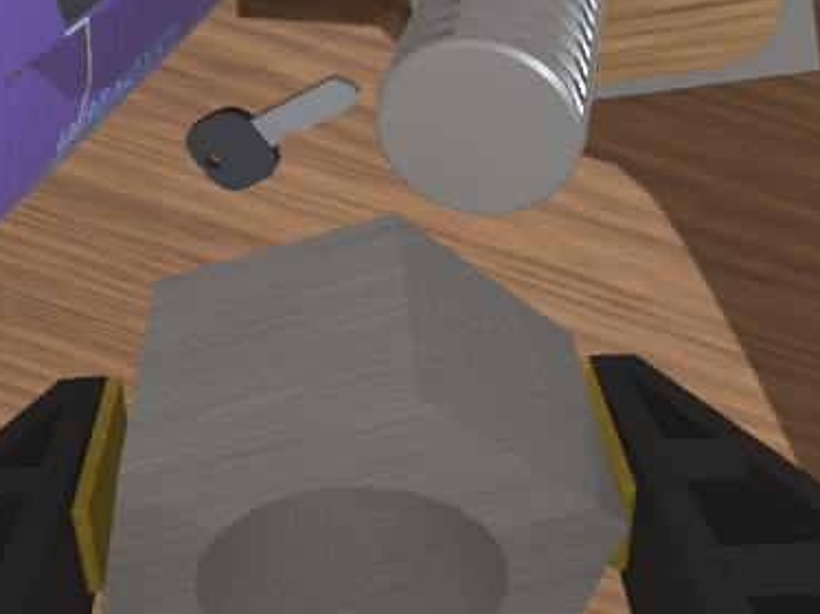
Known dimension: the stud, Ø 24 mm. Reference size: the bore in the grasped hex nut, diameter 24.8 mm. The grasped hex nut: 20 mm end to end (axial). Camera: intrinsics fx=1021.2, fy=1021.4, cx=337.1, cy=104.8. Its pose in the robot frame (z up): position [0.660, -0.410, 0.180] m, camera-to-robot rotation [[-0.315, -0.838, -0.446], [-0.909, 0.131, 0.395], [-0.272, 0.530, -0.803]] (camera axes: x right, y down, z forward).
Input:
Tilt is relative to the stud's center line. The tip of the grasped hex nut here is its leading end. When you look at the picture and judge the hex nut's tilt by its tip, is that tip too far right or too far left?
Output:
The tip is too far left.

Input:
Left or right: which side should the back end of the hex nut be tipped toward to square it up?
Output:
Left

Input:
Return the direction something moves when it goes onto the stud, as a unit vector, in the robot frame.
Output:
[0.00, 0.00, -1.00]

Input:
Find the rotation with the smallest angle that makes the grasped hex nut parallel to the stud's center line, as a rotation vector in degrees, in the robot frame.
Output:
[-17, 4, 0]

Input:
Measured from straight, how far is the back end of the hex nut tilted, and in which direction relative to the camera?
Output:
5°, toward the camera

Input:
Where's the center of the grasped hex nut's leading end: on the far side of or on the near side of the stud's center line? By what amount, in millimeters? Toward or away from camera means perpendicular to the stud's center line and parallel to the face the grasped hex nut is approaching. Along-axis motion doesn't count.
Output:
far side, 13.7 mm

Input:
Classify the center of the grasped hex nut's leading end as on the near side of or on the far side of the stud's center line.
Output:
far side
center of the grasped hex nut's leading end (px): [344, 390]
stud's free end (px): [475, 134]
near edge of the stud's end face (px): [502, 53]
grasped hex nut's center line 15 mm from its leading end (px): [349, 528]
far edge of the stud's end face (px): [450, 207]
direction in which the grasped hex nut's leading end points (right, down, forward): [-0.02, -0.53, 0.85]
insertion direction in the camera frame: [0.27, -0.53, 0.80]
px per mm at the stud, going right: 9.2
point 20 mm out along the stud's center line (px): [440, 252]
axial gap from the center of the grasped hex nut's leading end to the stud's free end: 27.8 mm
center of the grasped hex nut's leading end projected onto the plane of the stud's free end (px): [407, 212]
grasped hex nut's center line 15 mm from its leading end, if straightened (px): [297, 524]
